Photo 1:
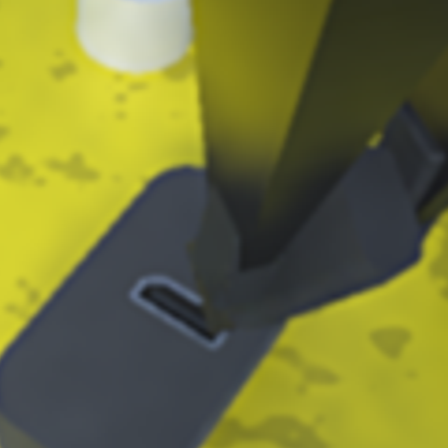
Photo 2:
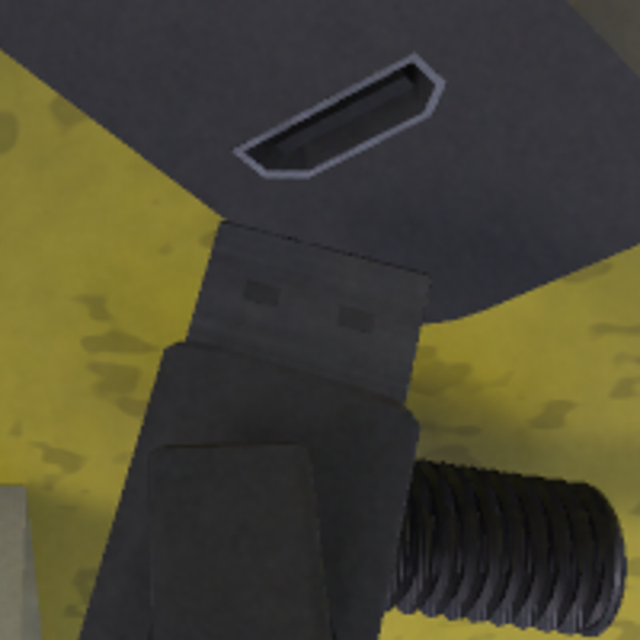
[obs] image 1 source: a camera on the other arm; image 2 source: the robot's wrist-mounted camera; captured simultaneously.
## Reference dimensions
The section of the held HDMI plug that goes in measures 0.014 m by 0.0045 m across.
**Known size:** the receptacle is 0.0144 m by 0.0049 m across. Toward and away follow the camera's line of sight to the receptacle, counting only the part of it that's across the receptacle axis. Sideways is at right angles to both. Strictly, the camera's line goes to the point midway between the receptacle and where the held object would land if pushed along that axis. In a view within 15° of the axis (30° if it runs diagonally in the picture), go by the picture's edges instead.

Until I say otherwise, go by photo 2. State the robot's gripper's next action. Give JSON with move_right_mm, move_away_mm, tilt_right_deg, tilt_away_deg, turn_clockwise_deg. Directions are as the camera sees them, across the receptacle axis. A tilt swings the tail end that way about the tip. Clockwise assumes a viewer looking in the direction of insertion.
{"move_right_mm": 2.8, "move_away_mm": -1.5, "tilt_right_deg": 21, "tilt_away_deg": -14, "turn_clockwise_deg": -36}
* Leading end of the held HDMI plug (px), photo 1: (209, 288)
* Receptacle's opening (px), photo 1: (182, 308)
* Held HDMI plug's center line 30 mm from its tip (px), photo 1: (342, 226)
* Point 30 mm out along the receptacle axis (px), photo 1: (215, 196)
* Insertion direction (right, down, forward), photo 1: [0.02, 0.50, 0.87]
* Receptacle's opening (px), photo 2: (344, 125)
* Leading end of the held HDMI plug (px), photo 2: (324, 257)
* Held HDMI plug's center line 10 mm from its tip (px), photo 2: (287, 403)
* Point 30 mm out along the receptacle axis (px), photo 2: (416, 540)
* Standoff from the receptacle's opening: 9.8 mm
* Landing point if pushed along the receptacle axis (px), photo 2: (307, 143)
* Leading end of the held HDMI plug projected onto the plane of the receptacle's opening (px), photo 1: (199, 320)
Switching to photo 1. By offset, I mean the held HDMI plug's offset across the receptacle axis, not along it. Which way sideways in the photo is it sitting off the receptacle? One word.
right
